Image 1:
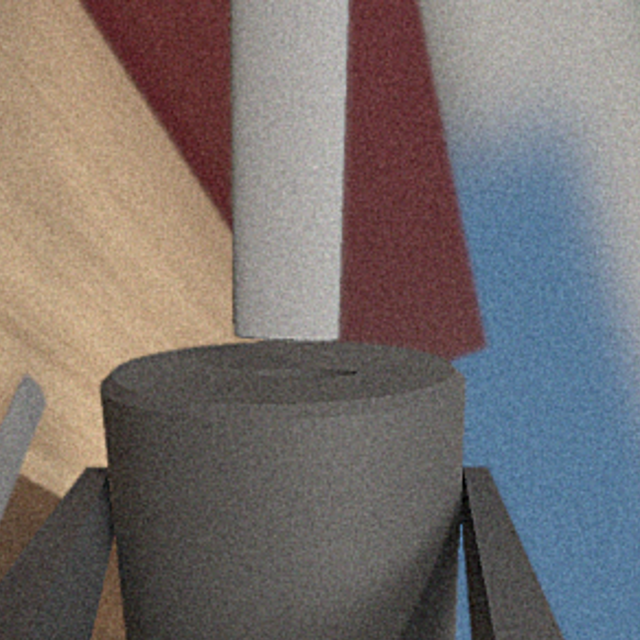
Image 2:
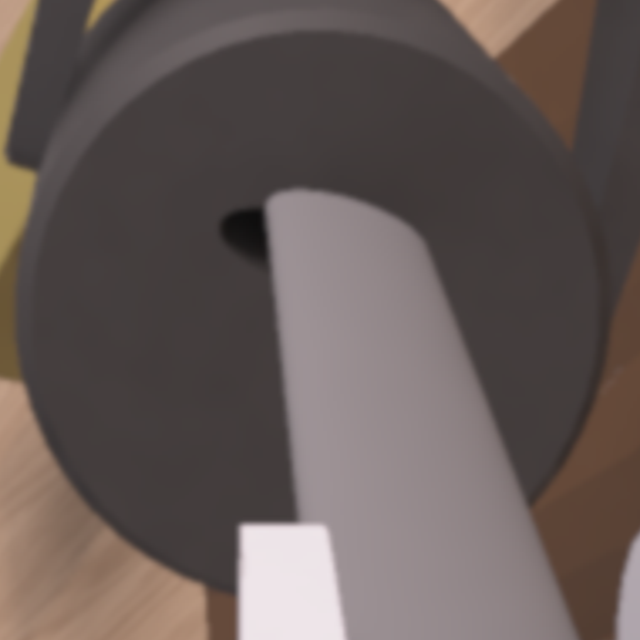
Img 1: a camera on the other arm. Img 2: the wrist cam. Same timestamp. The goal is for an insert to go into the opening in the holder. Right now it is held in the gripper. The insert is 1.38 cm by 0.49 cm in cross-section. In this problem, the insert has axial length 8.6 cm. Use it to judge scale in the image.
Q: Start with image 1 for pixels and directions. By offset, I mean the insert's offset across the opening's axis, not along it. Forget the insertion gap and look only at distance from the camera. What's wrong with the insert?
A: Too close to the camera.
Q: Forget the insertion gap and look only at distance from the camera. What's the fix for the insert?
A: Move it away from the camera.
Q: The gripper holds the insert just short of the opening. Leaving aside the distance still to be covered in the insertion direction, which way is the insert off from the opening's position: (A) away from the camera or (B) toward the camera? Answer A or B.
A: B
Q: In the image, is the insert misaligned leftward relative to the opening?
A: Yes
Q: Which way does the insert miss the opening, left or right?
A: left
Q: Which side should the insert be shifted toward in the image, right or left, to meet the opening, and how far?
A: Right, 2.3 mm
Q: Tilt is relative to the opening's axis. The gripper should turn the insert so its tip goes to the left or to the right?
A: So the tip goes to the right.
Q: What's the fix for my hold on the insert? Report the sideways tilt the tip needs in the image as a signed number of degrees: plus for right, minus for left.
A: 2°
